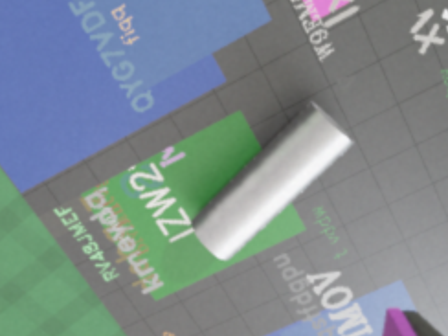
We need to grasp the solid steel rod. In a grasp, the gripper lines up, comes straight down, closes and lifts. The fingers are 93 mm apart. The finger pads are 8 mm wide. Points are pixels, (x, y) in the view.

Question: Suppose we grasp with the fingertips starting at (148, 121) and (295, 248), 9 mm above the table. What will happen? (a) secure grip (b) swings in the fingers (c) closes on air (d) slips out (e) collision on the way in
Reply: a
